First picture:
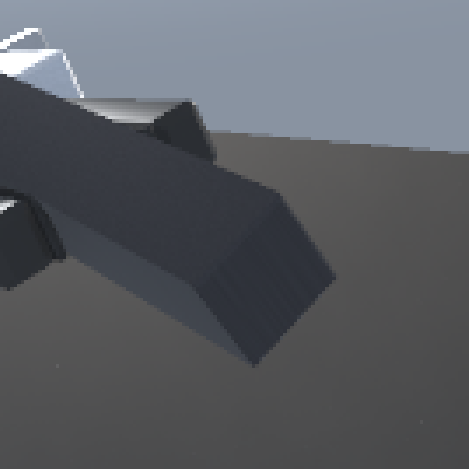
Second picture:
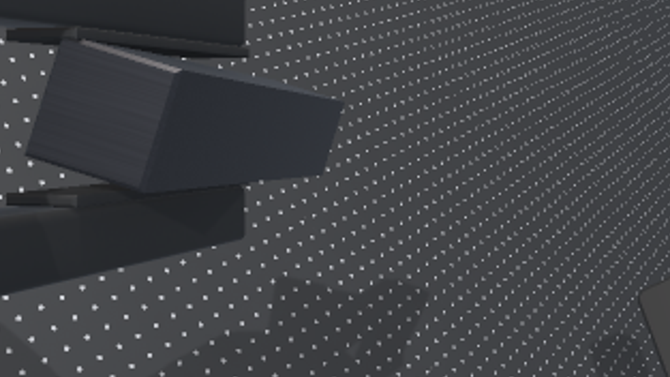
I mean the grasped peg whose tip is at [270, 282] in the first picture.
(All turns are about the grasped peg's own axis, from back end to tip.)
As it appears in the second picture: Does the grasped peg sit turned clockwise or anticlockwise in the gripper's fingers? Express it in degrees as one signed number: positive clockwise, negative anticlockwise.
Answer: 17
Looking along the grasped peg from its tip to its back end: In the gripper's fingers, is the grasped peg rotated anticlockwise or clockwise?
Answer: anticlockwise
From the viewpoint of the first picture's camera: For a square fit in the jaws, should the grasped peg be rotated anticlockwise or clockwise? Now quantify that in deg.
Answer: clockwise, 17 degrees
